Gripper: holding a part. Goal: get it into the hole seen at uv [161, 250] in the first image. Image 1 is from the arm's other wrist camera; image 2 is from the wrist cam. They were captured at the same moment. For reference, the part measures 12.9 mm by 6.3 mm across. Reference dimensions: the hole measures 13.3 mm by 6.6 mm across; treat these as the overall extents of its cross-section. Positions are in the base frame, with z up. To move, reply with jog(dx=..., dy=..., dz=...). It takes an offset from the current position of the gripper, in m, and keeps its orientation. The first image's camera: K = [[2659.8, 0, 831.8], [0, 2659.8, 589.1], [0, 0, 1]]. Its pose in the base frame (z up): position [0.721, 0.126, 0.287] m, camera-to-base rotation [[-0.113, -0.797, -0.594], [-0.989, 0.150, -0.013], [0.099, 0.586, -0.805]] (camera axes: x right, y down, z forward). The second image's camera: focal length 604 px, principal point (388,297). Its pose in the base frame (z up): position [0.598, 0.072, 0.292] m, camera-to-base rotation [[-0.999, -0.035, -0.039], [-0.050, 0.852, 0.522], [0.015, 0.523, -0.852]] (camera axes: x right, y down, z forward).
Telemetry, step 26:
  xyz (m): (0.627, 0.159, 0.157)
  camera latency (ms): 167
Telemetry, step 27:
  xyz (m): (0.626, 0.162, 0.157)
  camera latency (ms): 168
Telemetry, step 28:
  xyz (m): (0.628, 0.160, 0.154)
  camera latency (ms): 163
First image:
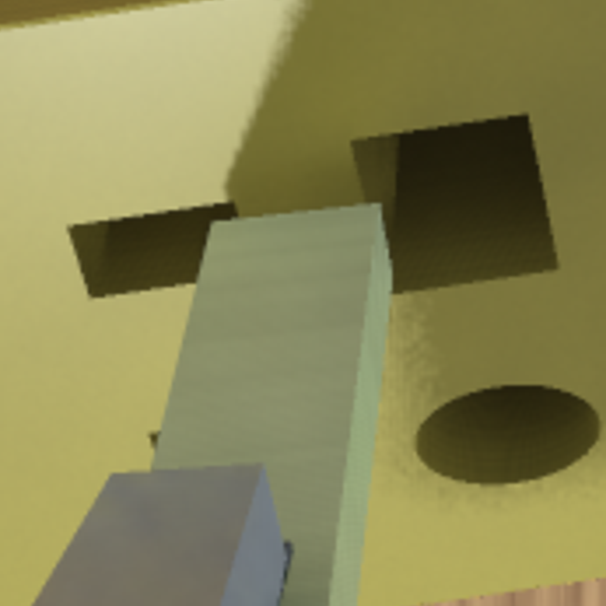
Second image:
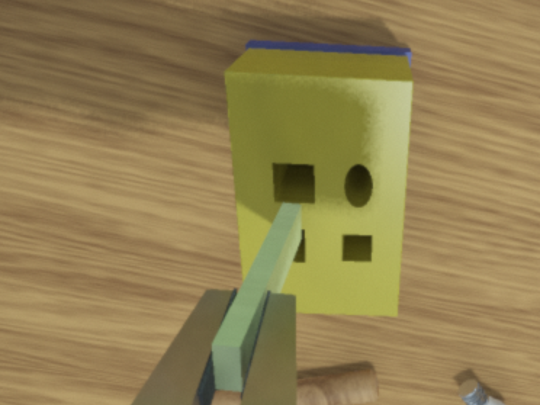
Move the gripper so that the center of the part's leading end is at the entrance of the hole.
jog(dx=0.000, dy=0.012, dz=-0.004)
